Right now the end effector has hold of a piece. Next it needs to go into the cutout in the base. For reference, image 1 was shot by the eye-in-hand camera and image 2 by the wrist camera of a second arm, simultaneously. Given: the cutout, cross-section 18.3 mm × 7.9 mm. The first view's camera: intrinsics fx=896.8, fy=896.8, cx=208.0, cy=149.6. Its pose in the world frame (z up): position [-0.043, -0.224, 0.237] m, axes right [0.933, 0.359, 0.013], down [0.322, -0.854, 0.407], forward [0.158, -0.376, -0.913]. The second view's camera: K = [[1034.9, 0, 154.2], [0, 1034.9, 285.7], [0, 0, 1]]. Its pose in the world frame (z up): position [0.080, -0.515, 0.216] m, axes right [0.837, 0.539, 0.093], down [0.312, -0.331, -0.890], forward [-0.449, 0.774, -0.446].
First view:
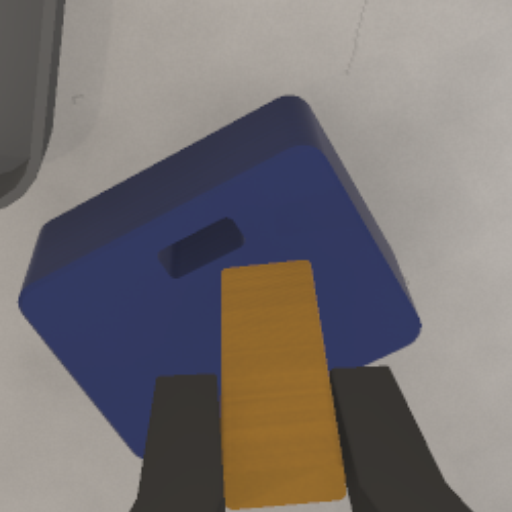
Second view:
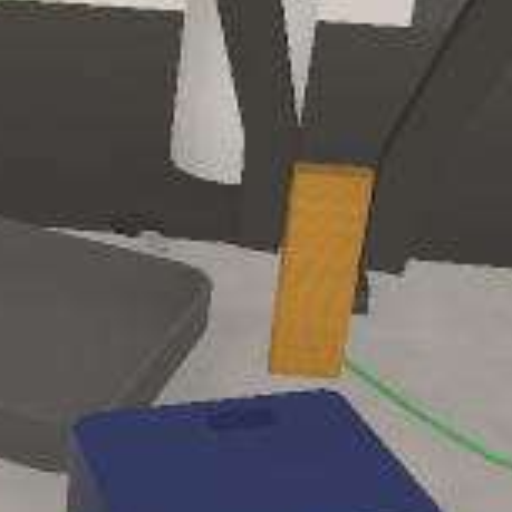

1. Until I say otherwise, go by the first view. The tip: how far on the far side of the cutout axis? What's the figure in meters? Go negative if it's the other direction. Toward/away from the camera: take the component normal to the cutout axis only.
-0.0014

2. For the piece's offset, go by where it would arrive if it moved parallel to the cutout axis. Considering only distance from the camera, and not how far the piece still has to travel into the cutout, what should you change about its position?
Move it farther from the camera

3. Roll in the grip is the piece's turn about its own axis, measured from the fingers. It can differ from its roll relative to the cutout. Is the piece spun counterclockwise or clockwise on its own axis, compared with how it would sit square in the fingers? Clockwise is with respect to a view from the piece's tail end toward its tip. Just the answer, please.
counterclockwise

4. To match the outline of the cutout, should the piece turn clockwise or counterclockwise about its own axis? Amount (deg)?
22° counterclockwise

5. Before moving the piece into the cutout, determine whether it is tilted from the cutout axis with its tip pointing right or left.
right

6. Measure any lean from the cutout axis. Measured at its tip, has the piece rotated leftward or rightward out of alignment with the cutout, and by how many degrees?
Rightward, 2°

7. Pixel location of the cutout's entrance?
(201,248)

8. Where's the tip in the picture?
(267,279)

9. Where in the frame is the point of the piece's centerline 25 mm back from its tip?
(273,363)

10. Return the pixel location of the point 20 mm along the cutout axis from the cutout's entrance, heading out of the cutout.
(201,301)

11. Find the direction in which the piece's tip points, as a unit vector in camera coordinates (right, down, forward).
[0.01, -0.44, 0.90]

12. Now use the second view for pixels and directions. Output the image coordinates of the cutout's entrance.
(242,419)

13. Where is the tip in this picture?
(303,369)

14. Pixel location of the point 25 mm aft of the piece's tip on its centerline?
(317,278)

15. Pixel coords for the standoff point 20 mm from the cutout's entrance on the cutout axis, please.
(252,350)

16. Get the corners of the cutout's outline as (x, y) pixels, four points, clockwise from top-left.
(202,414), (269,406), (281,424), (213,432)

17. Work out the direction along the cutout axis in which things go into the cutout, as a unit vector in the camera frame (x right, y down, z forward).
[-0.09, 0.89, 0.45]

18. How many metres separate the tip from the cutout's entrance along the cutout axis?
0.0160 m

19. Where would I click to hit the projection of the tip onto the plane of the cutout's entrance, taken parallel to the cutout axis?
(293,423)

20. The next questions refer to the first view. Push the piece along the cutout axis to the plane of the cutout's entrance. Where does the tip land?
(261,238)

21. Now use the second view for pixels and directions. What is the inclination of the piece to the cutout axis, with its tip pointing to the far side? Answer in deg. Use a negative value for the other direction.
+2
